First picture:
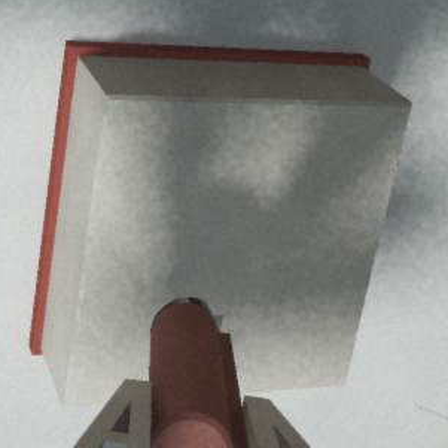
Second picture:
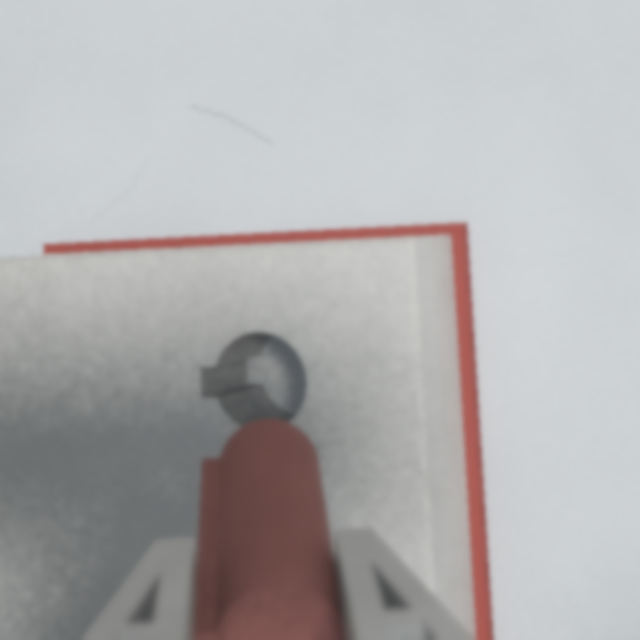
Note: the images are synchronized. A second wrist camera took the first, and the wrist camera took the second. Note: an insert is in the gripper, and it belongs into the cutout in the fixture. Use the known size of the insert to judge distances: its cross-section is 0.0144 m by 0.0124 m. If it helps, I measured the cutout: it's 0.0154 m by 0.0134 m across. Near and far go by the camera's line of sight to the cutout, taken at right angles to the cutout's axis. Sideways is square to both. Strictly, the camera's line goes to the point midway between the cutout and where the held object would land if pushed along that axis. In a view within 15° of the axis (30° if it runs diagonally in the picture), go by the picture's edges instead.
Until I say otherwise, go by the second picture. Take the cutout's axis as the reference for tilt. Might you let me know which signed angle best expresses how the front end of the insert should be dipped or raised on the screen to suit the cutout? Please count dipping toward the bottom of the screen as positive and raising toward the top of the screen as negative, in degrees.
+18°
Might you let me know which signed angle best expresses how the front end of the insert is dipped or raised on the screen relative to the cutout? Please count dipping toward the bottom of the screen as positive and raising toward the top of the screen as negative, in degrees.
-18°
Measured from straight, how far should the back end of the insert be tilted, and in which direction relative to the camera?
16°, away from the camera
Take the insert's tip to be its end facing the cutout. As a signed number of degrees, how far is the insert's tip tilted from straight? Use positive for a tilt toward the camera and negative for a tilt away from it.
-16°
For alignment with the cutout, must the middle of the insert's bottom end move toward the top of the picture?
yes
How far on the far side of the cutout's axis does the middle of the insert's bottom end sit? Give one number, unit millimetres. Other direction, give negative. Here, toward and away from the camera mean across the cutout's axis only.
-3.4
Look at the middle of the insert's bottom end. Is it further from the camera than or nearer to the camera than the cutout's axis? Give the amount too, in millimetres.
nearer, 3.4 mm
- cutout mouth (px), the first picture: [182, 325]
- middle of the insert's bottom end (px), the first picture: [184, 334]
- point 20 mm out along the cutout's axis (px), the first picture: [217, 386]
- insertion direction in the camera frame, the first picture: [-0.32, -0.36, 0.88]
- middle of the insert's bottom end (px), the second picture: [268, 465]
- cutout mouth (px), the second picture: [259, 381]
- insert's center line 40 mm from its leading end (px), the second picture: [278, 610]
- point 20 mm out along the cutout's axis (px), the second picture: [204, 398]
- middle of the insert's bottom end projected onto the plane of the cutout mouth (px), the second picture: [308, 447]
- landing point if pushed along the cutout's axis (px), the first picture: [158, 289]
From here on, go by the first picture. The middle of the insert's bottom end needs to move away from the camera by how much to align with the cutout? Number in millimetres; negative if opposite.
10.9
